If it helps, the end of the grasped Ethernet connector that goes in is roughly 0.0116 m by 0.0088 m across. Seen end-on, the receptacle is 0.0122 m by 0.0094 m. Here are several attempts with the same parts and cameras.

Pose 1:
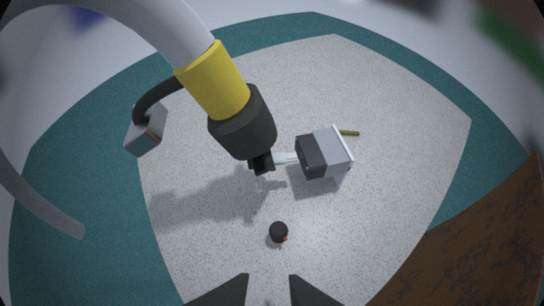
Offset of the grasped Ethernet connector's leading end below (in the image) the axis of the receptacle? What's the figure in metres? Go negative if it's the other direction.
+0.0011
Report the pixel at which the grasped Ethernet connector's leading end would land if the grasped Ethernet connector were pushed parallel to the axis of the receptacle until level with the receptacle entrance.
(301, 155)
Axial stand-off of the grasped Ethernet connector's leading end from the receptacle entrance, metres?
0.0074 m

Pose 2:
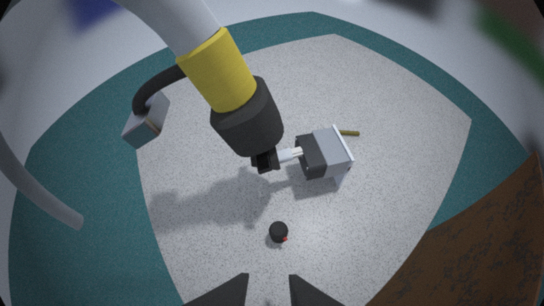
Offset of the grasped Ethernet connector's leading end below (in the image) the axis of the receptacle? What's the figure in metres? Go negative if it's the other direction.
-0.0054
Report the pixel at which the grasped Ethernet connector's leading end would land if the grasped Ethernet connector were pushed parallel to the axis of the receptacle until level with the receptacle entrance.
(301, 151)
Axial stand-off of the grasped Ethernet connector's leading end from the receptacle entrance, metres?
0.0006 m

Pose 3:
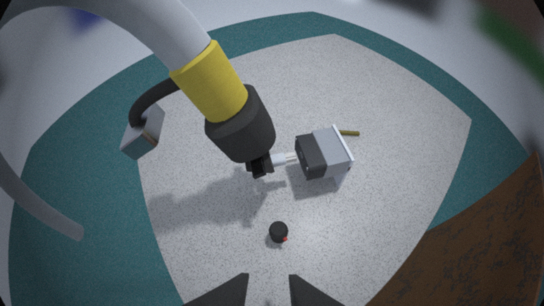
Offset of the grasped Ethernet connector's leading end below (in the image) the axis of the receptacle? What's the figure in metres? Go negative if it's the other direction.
0.0000
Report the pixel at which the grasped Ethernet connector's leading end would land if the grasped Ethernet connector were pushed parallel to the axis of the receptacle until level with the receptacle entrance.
(301, 155)
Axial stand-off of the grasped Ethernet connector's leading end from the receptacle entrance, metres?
0.0088 m

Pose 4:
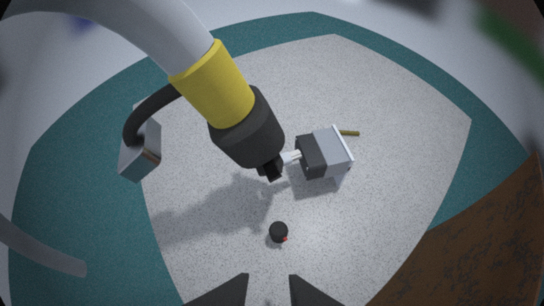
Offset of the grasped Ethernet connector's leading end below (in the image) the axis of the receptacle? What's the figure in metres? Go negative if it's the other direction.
-0.0025
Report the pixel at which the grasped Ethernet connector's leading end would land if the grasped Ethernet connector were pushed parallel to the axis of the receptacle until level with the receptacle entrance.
(301, 153)
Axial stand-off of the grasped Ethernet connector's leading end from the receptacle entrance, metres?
0.0030 m

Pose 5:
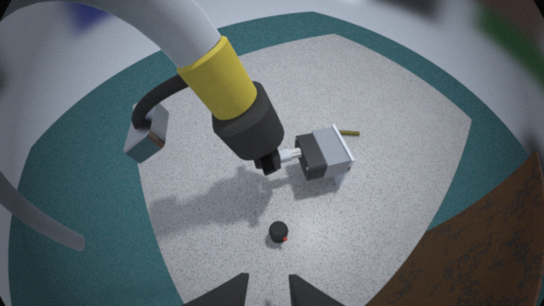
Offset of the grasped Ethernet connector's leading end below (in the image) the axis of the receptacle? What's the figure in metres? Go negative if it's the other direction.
-0.0046
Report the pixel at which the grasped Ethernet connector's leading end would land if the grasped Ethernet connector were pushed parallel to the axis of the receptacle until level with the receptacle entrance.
(300, 151)
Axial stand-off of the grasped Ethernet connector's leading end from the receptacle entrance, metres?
0.0005 m

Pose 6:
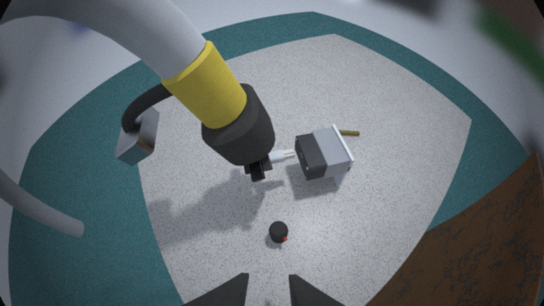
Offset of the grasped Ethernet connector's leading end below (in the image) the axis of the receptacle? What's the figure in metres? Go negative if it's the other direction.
-0.0047
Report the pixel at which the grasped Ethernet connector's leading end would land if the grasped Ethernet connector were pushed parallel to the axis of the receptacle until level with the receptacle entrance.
(301, 151)
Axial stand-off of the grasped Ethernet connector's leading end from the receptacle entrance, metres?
0.0106 m
